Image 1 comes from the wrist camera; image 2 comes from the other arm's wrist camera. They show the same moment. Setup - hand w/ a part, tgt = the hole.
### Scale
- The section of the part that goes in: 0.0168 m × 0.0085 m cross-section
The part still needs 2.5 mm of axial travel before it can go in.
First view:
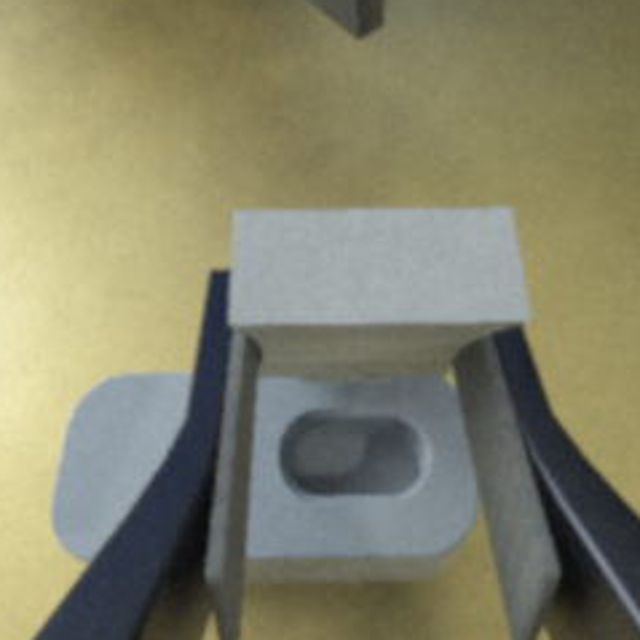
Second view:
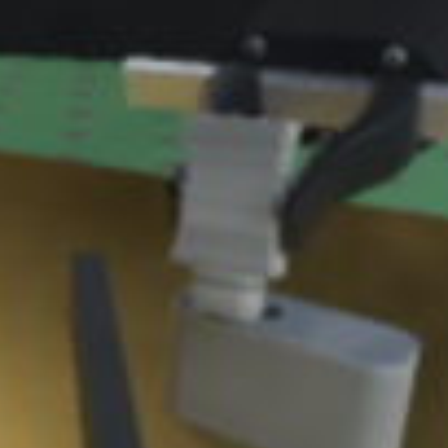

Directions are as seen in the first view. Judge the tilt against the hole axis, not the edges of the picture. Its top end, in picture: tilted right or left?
right
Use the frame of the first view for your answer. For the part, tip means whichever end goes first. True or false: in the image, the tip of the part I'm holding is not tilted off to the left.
False
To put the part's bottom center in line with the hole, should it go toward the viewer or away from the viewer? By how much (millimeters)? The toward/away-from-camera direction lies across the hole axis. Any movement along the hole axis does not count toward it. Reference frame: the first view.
toward, 12 mm
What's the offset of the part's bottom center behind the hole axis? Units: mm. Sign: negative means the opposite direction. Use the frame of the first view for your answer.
12
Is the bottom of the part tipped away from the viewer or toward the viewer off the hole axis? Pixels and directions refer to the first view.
away
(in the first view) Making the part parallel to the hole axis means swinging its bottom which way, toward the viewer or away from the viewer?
toward
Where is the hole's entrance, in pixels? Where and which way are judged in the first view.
(354, 453)
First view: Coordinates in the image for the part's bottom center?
(344, 349)
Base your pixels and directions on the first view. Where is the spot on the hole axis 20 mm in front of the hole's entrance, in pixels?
(349, 405)
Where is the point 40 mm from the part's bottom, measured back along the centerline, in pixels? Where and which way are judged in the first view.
(374, 268)
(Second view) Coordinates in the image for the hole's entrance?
(241, 303)
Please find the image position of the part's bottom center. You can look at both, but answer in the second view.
(222, 311)
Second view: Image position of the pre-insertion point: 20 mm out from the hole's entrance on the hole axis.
(251, 220)
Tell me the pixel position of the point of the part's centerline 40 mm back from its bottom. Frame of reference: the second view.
(241, 124)
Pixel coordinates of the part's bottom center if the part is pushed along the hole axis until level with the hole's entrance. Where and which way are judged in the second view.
(221, 322)
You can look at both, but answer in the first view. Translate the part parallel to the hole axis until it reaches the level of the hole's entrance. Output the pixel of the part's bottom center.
(345, 356)
